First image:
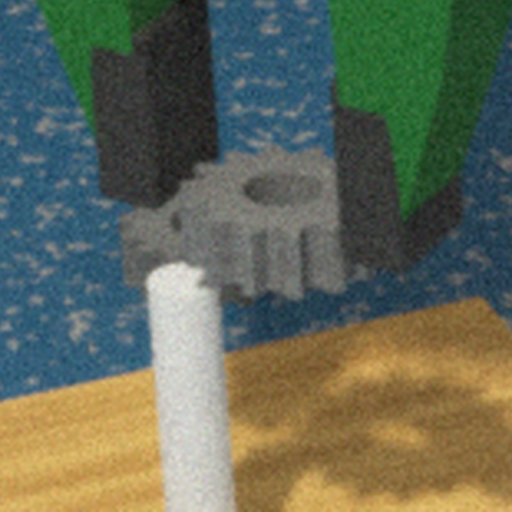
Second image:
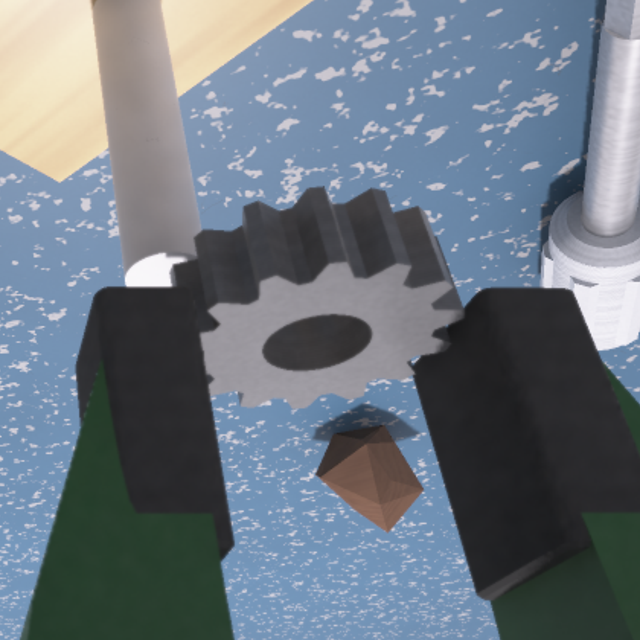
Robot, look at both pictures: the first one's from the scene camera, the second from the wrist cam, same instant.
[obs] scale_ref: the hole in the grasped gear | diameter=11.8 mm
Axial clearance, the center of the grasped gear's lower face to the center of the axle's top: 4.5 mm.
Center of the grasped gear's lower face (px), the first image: [285, 251]
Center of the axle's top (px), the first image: [182, 280]
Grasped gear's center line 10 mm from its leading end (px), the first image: [282, 189]
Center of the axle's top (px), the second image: [166, 276]
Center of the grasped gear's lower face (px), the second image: [297, 272]
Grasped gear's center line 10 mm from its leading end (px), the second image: [316, 343]
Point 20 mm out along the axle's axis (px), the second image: [188, 419]
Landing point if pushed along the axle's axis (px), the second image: [290, 241]
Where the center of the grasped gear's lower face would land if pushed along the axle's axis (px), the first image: [287, 279]
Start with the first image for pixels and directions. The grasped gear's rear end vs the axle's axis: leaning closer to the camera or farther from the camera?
Farther
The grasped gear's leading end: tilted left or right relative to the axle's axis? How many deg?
Left, 1 degree
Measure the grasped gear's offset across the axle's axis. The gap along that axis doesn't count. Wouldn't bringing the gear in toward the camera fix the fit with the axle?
No
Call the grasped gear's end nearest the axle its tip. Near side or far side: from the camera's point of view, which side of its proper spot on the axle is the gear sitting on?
Near side
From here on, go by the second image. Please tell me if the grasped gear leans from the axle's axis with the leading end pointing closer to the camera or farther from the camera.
Farther
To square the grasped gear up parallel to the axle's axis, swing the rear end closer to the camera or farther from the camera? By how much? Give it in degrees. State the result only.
Farther, 3 degrees
